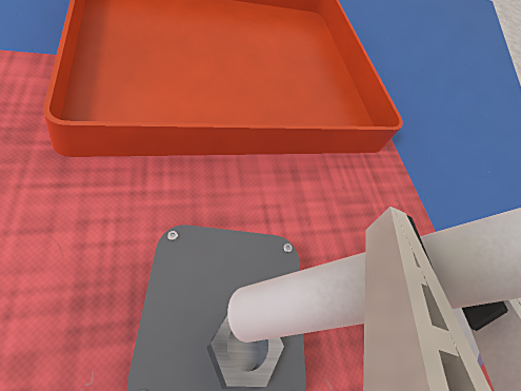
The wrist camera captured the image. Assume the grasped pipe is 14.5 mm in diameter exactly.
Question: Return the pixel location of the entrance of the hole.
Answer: [248, 344]
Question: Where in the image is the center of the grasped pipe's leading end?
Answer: [246, 313]
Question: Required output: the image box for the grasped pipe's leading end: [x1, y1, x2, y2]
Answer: [227, 287, 263, 342]
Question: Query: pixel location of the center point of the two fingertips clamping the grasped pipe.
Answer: [426, 239]
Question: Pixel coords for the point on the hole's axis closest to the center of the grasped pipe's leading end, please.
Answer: [268, 330]
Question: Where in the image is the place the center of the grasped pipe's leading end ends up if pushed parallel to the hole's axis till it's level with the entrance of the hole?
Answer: [229, 330]
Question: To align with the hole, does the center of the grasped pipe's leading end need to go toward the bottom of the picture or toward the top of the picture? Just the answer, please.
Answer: down
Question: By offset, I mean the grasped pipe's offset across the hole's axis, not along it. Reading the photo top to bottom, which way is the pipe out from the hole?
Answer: Toward the top
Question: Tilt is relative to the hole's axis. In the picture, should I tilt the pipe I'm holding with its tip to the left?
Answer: No
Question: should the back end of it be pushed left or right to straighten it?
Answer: left
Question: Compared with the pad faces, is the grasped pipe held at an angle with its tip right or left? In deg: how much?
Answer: 17 degrees left
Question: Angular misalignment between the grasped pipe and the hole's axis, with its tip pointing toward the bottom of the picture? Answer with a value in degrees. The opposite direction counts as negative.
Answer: -1
